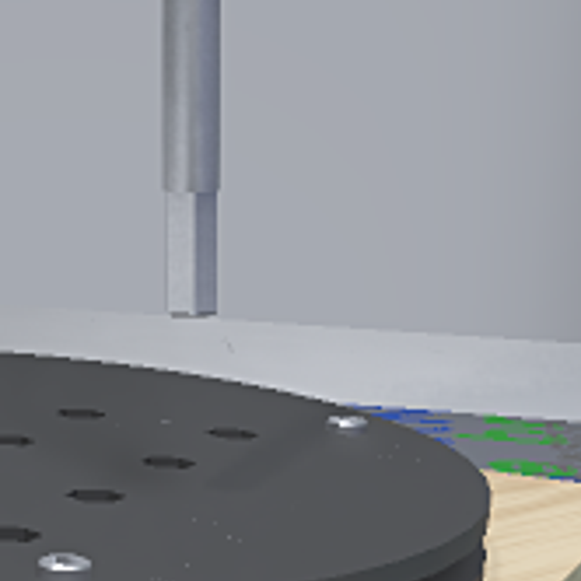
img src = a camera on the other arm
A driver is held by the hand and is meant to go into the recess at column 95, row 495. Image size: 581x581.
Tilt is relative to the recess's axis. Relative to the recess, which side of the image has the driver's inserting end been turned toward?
Right
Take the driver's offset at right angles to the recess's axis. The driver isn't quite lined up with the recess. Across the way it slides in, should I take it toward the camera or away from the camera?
away
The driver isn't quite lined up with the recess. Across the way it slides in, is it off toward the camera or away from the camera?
toward
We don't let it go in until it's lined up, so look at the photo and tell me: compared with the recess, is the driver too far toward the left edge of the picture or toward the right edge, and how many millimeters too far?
Toward the right edge, 7 mm
